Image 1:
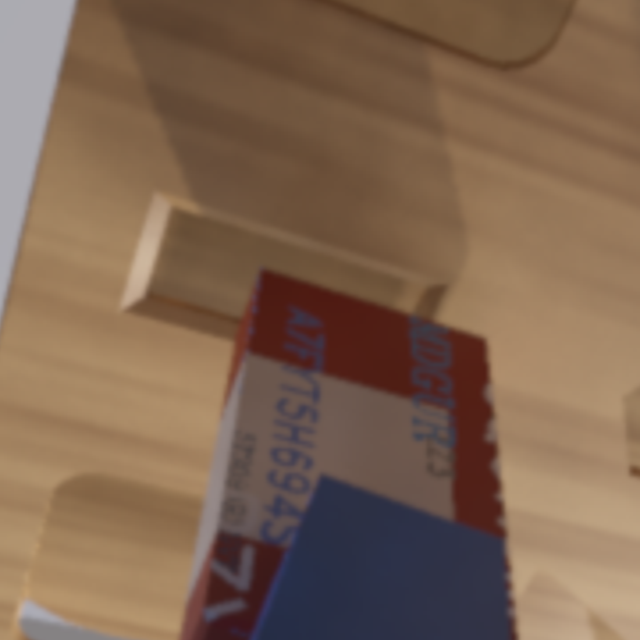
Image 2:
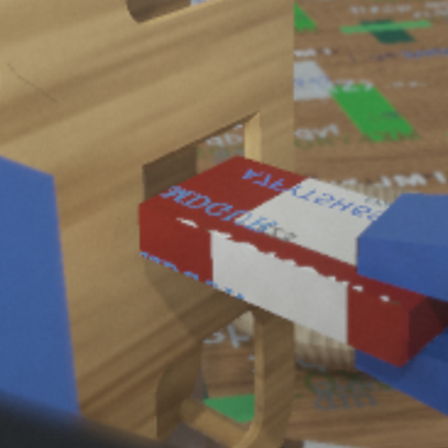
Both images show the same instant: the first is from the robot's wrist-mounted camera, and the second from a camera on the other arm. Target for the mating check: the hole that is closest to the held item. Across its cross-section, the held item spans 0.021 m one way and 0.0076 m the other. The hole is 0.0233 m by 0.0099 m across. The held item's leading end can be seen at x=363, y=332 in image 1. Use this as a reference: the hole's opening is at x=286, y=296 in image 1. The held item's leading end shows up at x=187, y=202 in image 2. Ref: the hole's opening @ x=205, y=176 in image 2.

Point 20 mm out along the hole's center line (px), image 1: x=268, y=437
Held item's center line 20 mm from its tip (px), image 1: x=358, y=478
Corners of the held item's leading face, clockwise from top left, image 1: x=266, y=270, x=478, y=337, x=452, y=389, x=244, y=328
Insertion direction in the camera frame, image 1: [-0.14, -0.59, 0.80]
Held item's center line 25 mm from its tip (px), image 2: x=338, y=257
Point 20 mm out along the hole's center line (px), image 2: x=319, y=215
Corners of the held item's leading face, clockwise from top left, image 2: x=138, y=205, x=231, y=158, x=232, y=198, x=140, y=248
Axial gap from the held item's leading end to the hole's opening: 2.8 mm
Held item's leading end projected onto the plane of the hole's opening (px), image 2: x=173, y=196
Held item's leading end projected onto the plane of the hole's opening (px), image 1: x=364, y=315
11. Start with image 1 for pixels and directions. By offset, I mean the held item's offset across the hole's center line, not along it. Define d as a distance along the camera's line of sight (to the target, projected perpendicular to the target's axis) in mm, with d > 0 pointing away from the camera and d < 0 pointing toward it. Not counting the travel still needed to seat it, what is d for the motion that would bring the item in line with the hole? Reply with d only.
-1.3
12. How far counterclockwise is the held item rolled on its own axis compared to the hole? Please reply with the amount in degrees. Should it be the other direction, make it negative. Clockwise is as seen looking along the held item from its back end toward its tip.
-1
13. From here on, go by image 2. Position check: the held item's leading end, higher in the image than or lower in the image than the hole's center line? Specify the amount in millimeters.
Lower, 4.3 mm
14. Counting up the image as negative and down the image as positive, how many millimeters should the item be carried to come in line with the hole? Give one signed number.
-4.3 mm
